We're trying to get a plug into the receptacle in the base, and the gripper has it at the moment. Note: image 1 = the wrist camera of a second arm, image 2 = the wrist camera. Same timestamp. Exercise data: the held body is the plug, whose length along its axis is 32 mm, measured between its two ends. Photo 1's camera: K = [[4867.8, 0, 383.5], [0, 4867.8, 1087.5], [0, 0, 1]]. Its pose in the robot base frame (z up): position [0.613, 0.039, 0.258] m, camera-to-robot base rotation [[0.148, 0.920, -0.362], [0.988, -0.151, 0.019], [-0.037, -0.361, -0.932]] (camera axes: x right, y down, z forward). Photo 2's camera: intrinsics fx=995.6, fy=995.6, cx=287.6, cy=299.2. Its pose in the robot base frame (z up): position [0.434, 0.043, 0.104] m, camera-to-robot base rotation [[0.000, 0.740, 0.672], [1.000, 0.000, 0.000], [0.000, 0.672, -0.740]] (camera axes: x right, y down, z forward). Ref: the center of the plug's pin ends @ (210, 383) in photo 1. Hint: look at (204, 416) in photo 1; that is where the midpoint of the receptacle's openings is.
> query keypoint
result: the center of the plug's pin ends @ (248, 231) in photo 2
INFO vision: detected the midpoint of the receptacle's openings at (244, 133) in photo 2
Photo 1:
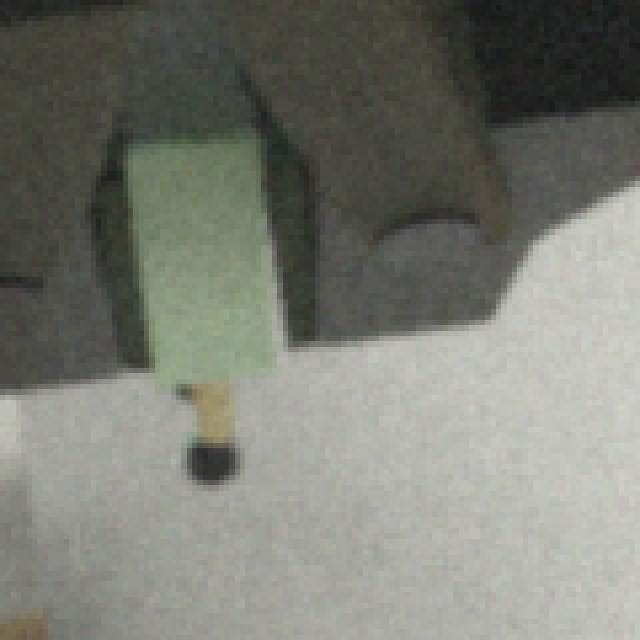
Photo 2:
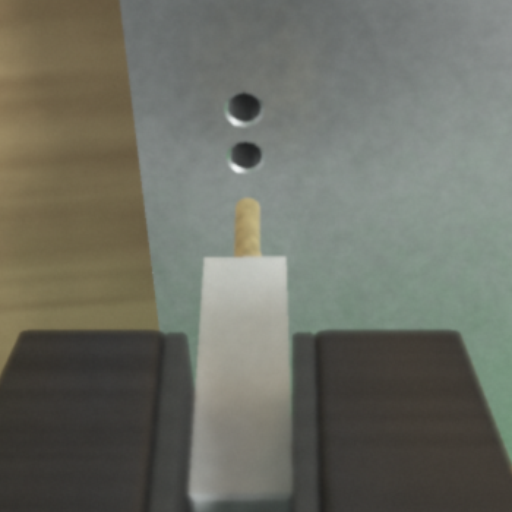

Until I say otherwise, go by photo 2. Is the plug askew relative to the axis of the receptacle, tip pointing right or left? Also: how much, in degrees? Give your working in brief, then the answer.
Tip at (248, 231)
20 mm back along its center line: (245, 408)
If it were straight, that would be at (240, 407)
The difference has a component of 5.8 px right
At about 14.15 px/mm, that's 5.8 / 14.15 = 0.4 mm
Its tail end leans asin(0.4 / 20) = 1° that way, so its tip points left
Final answer: Left, 1 deg
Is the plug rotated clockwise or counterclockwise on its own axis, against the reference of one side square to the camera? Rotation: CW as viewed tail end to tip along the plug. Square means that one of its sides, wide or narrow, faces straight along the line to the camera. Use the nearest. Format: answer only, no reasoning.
Counterclockwise
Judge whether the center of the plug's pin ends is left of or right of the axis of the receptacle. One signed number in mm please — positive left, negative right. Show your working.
Tip at (248, 231), receptacle at (244, 133)
Gap along the axis ≈ 9.7 mm
Pushed straight in, it lands at (251, 166)
Its miss has a component of 8.2 px right
Scale that way ≈ 10.94 px/mm
Offset = 8.2 / 10.94 = 0.7 mm
Final answer: -0.7
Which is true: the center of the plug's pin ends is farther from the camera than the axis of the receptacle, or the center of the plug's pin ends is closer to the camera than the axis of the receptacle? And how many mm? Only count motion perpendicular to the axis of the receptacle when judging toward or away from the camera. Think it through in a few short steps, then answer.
Photo 2: tip at (248, 231), receptacle at (244, 133)
Photo 1: tip at (210, 383), receptacle at (204, 416)
Let g be the gap along the axis, d the offset away from photo 2's camera, and s the offset to the right in photo 2
s ≈ 0.8 mm
In photo 2 it looks 8.2 mm out along the axis: 0.54 g + 0.84 d - 0.01 s = 8.2
In photo 1 it looks 1.6 mm out along the axis: 0.49 g - 0.87 d - 0.06 s = 1.6
Solving: g = 9.7 mm, d = 3.6 mm
Final answer: Farther, 3.6 mm
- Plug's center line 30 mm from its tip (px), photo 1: (177, 60)
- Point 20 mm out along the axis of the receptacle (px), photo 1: (176, 221)
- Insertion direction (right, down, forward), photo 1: [0.04, 0.36, 0.93]
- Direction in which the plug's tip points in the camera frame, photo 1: [0.02, 0.36, 0.93]
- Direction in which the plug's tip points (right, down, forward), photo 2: [-0.02, -0.68, 0.74]
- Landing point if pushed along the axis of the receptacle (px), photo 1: (222, 472)
